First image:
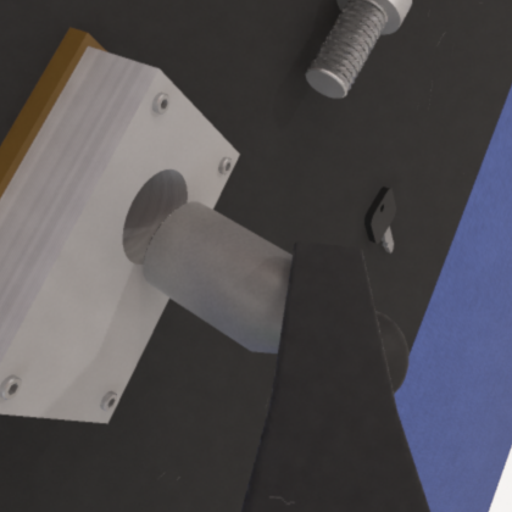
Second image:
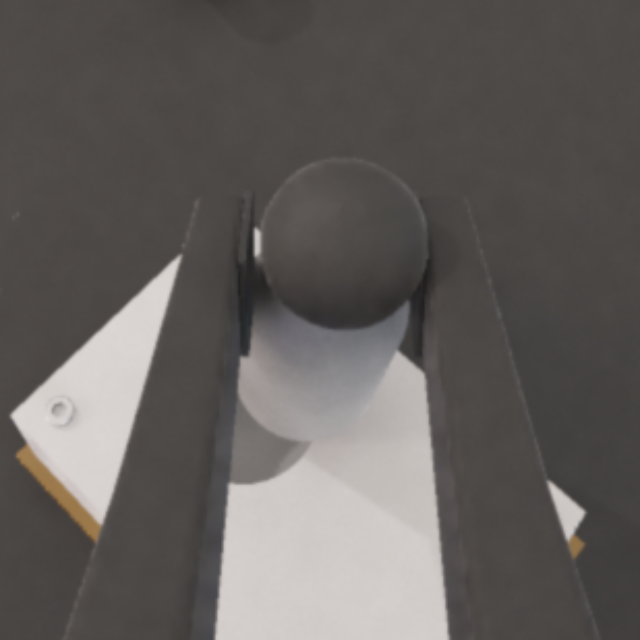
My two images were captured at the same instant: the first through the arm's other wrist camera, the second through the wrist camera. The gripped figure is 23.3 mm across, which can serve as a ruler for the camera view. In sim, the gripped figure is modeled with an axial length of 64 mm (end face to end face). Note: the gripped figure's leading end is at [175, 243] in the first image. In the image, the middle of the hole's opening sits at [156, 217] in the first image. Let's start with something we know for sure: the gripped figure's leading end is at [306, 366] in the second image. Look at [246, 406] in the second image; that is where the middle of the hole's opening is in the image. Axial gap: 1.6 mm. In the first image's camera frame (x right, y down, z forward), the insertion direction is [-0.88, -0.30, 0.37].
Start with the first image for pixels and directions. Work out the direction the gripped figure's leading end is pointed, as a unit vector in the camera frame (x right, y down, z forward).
[-0.82, -0.41, 0.39]
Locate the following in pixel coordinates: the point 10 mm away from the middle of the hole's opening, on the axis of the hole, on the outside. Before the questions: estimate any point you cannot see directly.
[191, 231]
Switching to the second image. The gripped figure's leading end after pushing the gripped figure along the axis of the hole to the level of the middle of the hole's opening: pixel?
[306, 370]
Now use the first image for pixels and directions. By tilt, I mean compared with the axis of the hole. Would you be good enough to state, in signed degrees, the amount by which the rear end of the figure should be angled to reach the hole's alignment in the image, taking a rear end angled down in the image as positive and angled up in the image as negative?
-7.3°
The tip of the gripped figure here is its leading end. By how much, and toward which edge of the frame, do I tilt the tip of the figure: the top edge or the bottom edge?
7.3° toward the bottom edge
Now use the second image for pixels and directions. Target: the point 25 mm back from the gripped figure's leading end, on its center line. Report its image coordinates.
[321, 316]
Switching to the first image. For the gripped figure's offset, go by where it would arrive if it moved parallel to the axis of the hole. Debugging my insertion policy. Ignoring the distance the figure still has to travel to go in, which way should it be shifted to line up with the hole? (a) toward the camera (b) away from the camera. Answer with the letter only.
a
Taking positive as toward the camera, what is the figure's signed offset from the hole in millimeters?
-10.4 mm
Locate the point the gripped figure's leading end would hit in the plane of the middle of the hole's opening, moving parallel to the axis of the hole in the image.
[170, 241]
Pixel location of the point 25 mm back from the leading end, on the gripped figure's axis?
[256, 292]
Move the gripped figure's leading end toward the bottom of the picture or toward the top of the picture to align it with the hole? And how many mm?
up, 3.9 mm
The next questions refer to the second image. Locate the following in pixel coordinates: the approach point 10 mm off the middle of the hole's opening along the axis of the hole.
[242, 384]
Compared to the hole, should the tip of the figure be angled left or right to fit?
Right.
